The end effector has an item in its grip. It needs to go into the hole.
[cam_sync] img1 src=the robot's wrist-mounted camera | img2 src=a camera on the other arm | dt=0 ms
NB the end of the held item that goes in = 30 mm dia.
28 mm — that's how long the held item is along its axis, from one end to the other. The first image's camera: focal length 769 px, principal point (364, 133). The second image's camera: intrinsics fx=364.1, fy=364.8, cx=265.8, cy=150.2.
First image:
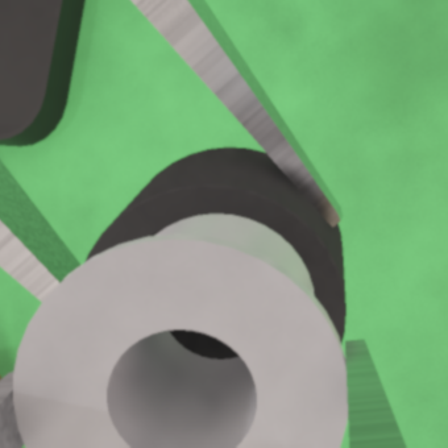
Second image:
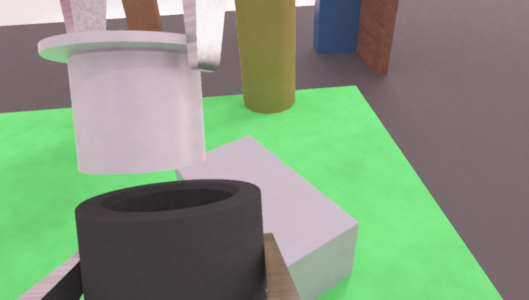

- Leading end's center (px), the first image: (219, 305)
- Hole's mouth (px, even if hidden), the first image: (211, 315)
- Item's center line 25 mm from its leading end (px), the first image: (187, 386)
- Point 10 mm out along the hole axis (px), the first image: (202, 342)
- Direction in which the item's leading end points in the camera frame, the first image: [-0.02, -0.18, 0.98]
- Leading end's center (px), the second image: (145, 163)
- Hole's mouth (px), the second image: (173, 194)
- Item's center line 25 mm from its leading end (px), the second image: (137, 61)
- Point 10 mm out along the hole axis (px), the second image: (170, 156)
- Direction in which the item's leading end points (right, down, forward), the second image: [0.04, 0.99, 0.11]
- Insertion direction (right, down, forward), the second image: [0.06, 0.99, 0.09]
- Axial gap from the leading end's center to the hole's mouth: 9 mm
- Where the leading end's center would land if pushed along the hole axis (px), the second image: (148, 197)
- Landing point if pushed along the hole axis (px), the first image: (226, 284)
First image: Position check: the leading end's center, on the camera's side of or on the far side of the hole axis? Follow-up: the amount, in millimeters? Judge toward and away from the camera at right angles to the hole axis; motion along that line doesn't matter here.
Camera's side, 6 mm
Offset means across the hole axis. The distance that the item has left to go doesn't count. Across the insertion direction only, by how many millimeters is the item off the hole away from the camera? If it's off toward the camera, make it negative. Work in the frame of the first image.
-6 mm
